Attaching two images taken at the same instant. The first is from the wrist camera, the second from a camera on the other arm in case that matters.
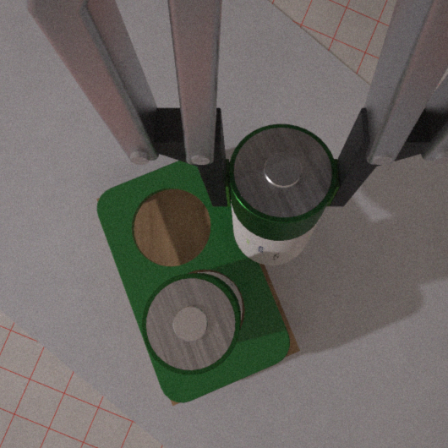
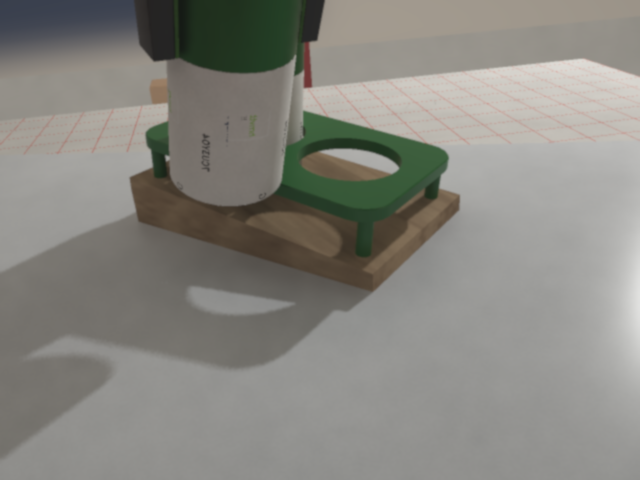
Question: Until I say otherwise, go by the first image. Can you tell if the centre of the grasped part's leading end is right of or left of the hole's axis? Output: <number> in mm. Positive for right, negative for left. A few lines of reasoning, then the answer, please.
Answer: Tip at [271, 228], hole at [171, 226]
Gap along the axis ≈ 4.2 mm
Pushed straight in, it lands at [270, 229]
Its miss has a component of 99.7 px right
Scale that way ≈ 2.24 px/mm
Offset = 99.7 / 2.24 = 44.5 mm
Answer: 44.5

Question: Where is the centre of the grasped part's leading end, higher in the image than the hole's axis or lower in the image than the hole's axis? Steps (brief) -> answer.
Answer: Tip at [271, 228], hole at [171, 226]
Gap along the axis ≈ 4.2 mm
Pushed straight in, it lands at [270, 229]
Its miss has a component of 2.6 px down in the image
Scale that way ≈ 2.24 px/mm
Offset = 2.6 / 2.24 = 1.2 mm
Answer: lower

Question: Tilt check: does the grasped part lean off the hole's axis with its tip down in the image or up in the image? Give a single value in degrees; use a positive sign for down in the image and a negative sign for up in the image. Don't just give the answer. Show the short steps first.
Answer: Tip at [271, 228]
50 mm back along its center line: [280, 184]
If it were straight, that would be at [279, 214]
The difference has a component of 30.0 px up in the image
At about 3.04 px/mm, that's 30.0 / 3.04 = 9.9 mm
Its tail end leans asin(9.9 / 50) = 11° that way, so its tip points down in the image
Answer: 11
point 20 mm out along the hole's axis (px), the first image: [162, 221]
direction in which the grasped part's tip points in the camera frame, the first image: [0.00, 0.34, 0.94]
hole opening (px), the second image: [349, 157]
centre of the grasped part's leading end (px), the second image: [226, 172]
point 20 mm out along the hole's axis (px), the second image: [353, 99]
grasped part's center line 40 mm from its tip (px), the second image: [232, 44]
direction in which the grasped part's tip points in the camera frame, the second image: [-0.14, 0.75, 0.65]
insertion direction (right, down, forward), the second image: [-0.03, 0.85, 0.52]
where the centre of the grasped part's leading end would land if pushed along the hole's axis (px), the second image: [227, 185]

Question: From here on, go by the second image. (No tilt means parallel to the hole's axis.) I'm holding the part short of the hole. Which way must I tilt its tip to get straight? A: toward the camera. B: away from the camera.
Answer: A

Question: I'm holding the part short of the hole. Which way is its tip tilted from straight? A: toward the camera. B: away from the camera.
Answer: B

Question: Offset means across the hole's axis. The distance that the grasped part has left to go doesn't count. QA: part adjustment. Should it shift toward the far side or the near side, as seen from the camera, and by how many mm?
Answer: Far side, 22.0 mm

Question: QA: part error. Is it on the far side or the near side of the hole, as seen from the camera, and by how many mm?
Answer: Near side, 22.0 mm
